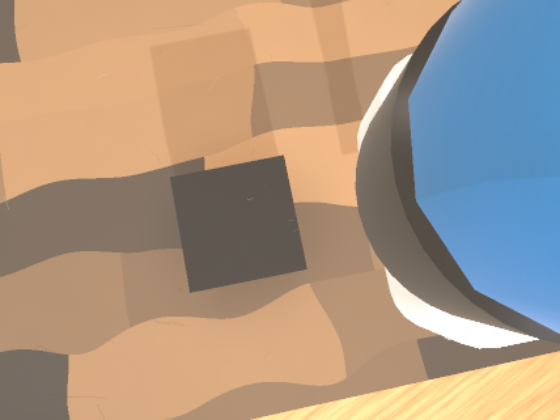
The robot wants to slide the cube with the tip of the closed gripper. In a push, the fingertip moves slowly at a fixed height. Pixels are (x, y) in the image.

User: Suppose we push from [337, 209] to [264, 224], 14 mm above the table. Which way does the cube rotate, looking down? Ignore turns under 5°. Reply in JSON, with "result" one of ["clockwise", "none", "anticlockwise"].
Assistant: {"result": "none"}
